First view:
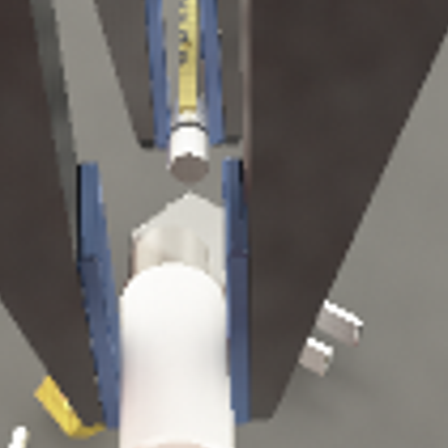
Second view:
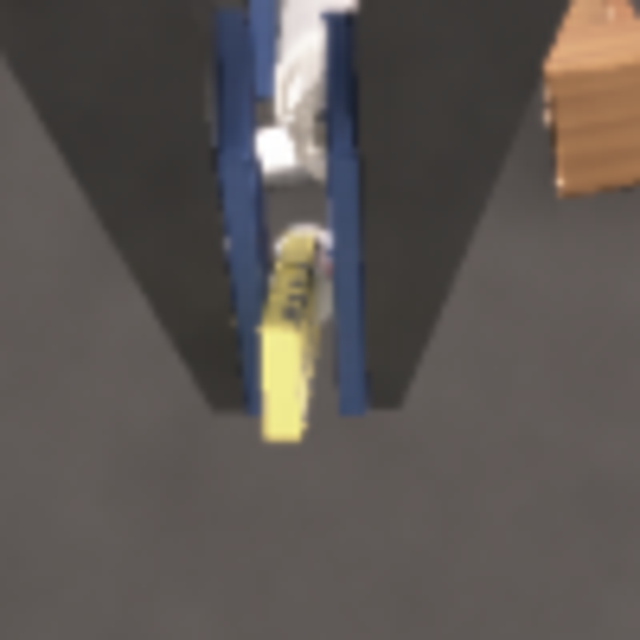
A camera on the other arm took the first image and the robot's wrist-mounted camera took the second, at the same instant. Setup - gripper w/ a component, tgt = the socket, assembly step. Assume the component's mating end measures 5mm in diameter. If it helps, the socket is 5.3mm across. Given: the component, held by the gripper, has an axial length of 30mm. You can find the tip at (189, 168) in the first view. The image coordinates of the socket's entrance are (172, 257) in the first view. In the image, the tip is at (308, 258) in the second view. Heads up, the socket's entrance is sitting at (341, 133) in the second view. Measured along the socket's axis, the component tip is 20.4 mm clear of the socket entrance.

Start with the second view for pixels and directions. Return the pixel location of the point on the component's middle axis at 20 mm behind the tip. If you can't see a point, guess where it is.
(291, 336)

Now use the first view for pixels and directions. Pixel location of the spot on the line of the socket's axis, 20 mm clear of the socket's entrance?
(169, 152)

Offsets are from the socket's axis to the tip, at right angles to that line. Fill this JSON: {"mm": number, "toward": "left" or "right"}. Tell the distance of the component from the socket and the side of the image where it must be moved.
{"mm": 2.5, "toward": "left"}

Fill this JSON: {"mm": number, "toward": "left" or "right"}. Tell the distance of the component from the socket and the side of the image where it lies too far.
{"mm": 2.5, "toward": "right"}

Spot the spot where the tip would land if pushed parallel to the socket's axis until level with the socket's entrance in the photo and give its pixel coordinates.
(193, 275)

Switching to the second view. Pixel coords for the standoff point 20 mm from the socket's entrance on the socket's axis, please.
(338, 222)

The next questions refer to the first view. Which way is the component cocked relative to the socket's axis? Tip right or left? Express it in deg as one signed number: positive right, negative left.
-1

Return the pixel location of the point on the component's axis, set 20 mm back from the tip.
(189, 60)

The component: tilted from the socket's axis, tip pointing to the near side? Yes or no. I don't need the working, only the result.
No

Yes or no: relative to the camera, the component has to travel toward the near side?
Yes

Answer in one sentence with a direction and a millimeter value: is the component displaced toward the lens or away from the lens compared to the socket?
It is displaced 2.5 mm away from the lens.

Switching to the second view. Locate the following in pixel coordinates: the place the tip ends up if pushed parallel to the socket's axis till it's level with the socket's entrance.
(314, 165)
